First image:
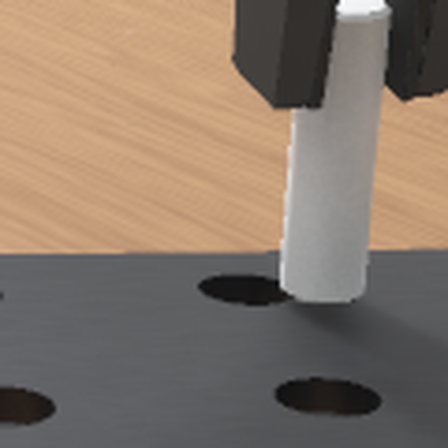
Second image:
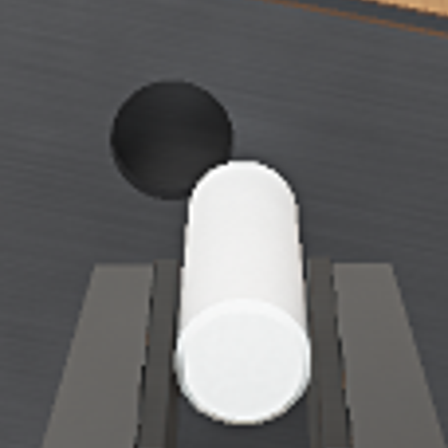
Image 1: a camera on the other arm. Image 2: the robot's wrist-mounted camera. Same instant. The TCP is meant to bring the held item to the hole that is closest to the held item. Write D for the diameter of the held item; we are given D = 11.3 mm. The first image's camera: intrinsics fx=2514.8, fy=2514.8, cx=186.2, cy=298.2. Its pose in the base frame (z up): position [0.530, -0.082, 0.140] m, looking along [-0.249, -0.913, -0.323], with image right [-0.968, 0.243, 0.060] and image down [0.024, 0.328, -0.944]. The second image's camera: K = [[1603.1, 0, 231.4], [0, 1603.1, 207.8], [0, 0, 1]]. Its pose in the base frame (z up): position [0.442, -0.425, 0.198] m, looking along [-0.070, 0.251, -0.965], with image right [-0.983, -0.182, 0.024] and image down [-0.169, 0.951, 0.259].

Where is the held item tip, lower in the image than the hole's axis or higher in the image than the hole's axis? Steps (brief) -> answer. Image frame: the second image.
Leading end at [242, 211], hole at [172, 140]
Gap along the axis ≈ 1.7 mm
Pushed straight in, it lands at [242, 206]
Its miss has a component of 66.6 px toward the bottom of the picture
Scale that way ≈ 9.15 px/mm
Offset = 66.6 / 9.15 = 7.3 mm
Final answer: Lower
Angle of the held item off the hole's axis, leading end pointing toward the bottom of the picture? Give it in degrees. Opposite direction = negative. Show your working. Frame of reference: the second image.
Leading end at [242, 211]
30 mm back along its center line: [243, 320]
If it were straight, that would be at [253, 300]
The difference has a component of 20.7 px toward the bottom of the picture
At about 10.8 px/mm, that's 20.7 / 10.8 = 1.9 mm
Its tail end leans asin(1.9 / 30) = 4° that way, so its leading end points toward the top of the picture
Final answer: -4
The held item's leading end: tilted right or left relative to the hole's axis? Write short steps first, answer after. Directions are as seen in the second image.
Leading end at [242, 211]
30 mm back along its center line: [243, 320]
If it were straight, that would be at [253, 300]
The difference has a component of 10.0 px left
At about 11.37 px/mm, that's 10.0 / 11.37 = 0.9 mm
Its tail end leans asin(0.9 / 30) = 2° that way, so its leading end points right
Final answer: Right
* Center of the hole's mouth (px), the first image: [246, 289]
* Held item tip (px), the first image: [321, 290]
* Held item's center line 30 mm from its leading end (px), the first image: [340, 74]
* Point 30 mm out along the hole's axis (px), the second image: [168, 215]
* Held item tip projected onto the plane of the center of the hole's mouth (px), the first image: [320, 302]
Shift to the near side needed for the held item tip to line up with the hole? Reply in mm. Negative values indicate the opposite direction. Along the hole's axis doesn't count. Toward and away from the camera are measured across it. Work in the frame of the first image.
-2.9
